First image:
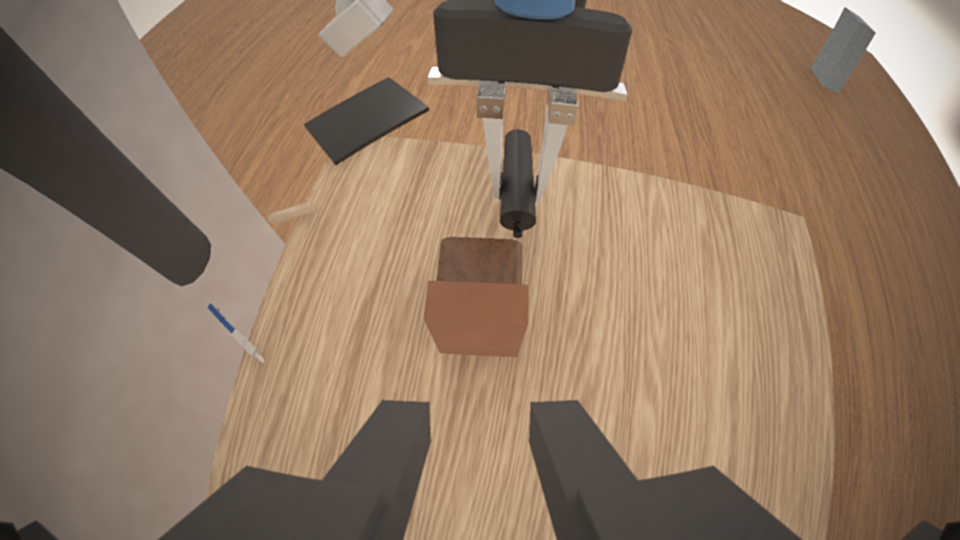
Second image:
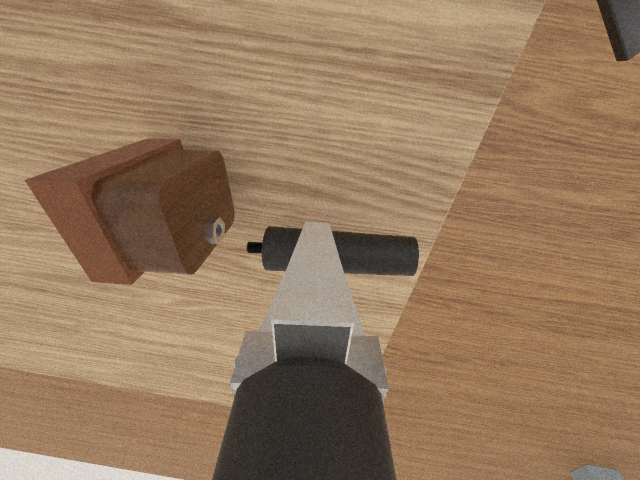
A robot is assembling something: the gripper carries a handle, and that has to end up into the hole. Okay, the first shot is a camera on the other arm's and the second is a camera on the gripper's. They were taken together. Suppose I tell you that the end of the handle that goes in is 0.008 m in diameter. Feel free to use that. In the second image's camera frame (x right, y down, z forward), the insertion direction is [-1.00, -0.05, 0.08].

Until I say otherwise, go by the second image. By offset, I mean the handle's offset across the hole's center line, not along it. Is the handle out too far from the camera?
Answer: Yes

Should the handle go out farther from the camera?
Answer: No
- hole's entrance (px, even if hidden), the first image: (502, 256)
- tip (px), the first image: (517, 236)
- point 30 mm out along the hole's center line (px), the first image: (503, 223)
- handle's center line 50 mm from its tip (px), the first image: (518, 186)
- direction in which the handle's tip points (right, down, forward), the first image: [-0.06, 0.89, -0.44]
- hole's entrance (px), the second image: (219, 230)
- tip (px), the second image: (248, 247)
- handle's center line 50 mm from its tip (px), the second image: (321, 251)
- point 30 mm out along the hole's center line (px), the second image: (263, 232)
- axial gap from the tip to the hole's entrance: 18.3 mm
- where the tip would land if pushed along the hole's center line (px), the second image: (222, 245)
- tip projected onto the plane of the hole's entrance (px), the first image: (517, 256)
